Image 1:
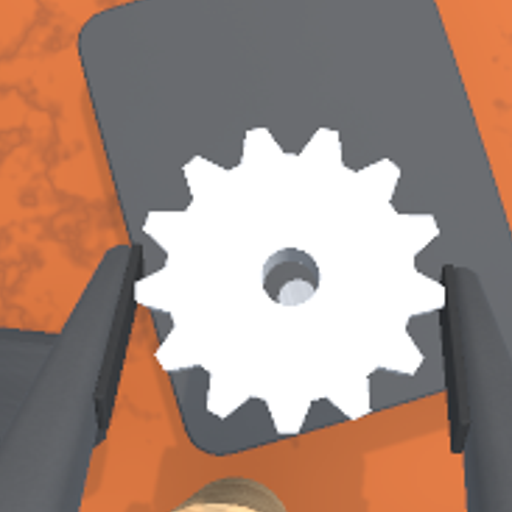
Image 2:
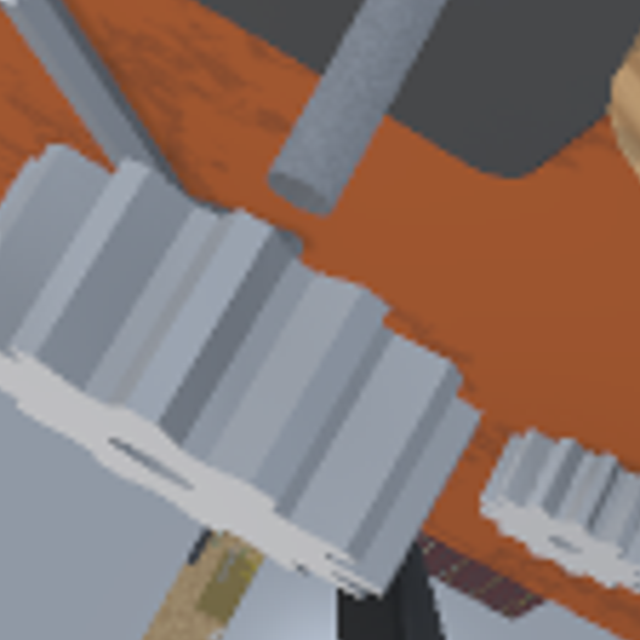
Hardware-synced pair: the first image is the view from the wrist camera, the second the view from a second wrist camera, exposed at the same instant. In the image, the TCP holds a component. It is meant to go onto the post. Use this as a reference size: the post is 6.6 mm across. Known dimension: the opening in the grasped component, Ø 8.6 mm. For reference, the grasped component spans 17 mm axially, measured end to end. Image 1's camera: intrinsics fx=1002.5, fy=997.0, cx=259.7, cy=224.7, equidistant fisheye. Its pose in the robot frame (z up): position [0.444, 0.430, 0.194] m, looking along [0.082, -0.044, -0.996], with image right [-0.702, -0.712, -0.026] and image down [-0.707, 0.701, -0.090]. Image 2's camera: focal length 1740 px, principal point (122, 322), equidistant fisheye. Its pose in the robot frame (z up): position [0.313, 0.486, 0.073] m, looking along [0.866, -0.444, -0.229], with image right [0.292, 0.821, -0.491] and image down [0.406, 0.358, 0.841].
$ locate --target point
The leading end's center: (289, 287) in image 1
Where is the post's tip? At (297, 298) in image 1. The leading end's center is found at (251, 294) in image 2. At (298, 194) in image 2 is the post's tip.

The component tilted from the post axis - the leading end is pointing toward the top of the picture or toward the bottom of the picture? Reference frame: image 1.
down
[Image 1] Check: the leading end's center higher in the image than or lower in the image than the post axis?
higher
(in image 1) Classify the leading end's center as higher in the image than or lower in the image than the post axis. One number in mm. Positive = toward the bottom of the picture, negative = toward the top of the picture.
-2
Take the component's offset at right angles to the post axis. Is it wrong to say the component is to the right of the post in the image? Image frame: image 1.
Yes
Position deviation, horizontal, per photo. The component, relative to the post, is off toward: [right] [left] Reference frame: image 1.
Left
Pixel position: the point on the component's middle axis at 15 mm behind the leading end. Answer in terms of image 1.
(290, 278)
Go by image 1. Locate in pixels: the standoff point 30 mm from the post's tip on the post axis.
(300, 295)
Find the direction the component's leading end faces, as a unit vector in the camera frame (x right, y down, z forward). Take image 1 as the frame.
[0.02, 0.15, 0.99]
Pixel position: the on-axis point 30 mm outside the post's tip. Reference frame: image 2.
(132, 490)
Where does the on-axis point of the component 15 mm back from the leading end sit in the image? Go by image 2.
(164, 441)
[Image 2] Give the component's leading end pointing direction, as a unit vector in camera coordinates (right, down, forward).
[0.51, -0.84, 0.17]
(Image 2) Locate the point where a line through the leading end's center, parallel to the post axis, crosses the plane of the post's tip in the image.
(301, 204)
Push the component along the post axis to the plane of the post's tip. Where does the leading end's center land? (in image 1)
(289, 288)
